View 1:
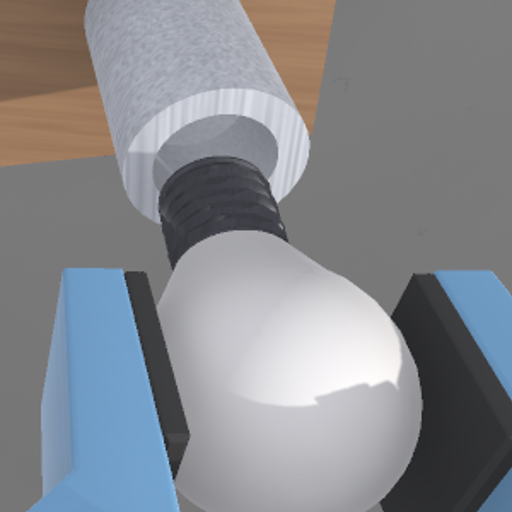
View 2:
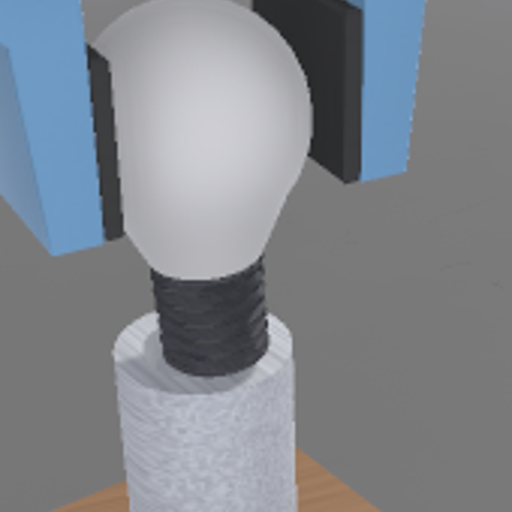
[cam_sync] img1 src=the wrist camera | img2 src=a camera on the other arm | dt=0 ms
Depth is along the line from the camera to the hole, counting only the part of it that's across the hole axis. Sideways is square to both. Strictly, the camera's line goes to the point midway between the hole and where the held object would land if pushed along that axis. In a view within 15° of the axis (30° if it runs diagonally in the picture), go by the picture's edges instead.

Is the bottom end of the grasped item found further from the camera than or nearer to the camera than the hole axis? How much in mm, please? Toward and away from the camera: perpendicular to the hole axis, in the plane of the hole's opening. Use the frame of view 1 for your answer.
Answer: 3.5 mm further

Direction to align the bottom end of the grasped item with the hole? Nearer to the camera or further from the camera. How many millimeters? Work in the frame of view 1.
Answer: 3.5 mm nearer

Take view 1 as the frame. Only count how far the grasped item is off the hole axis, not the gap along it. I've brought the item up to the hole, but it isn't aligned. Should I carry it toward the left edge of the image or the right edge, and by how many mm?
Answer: The right edge, 1.6 mm

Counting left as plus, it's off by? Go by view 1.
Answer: 1.6 mm

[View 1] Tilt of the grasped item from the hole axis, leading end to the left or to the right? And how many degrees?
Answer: 3° right

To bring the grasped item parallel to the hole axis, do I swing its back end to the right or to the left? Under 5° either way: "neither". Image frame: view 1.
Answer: neither
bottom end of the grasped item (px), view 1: (211, 195)
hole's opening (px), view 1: (214, 164)
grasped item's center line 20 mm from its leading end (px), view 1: (245, 312)
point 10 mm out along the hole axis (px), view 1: (235, 217)
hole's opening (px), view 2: (202, 345)
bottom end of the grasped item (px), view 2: (215, 349)
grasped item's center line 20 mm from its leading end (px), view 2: (200, 205)
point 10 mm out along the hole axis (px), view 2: (198, 276)
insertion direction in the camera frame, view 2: [0.05, 0.82, 0.57]
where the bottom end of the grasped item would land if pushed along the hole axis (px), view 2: (216, 359)
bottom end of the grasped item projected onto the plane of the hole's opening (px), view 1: (209, 187)

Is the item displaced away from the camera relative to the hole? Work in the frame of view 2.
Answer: No

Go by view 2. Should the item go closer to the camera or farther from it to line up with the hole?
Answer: Farther
